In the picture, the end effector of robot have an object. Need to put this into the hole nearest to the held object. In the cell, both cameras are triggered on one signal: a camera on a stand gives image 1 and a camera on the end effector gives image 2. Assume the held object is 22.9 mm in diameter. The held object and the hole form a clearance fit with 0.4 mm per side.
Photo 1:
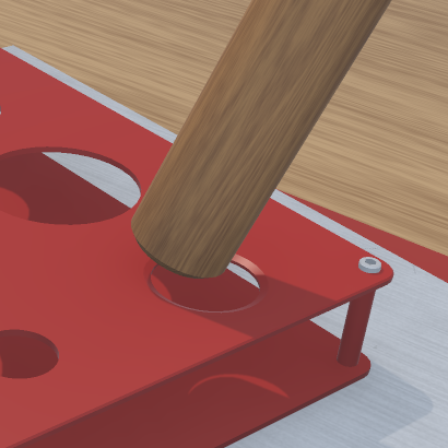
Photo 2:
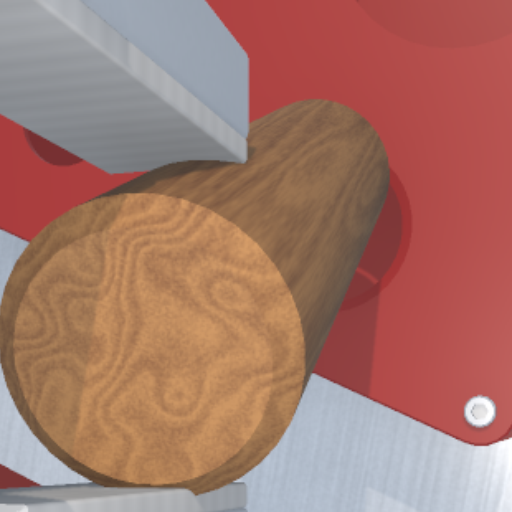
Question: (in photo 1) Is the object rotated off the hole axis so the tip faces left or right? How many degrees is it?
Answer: Left, 20°
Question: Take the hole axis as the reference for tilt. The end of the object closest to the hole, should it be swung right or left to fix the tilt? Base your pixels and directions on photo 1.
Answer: It should be swung right.
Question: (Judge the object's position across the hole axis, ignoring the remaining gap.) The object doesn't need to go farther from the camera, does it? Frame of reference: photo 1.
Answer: No, it doesn't.
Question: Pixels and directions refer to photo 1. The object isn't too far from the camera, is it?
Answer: Yes, it is.
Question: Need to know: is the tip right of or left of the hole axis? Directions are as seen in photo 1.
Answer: Left
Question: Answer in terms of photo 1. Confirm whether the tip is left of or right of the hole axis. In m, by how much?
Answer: Left, 0.007 m
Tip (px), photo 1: [174, 250]
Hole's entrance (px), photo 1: [205, 278]
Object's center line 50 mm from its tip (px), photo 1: [290, 51]
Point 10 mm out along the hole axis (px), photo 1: [211, 238]
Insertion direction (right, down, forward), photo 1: [-0.05, 0.83, 0.55]
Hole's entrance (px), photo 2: [328, 228]
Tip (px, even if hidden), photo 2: [316, 174]
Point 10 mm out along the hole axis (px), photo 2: [312, 218]
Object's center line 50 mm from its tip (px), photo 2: [264, 230]
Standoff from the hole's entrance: 0.005 m
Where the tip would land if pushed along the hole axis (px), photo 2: [324, 180]
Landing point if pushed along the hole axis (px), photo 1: [172, 269]
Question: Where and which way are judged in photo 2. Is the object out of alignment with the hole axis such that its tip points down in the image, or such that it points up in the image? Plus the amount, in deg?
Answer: Up, 18°
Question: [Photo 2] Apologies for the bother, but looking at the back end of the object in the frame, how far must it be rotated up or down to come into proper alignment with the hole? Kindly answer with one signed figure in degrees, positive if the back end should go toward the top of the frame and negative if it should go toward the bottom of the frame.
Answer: +18°
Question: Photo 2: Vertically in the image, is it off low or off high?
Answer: High
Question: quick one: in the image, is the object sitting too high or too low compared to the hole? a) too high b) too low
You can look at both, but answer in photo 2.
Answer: a
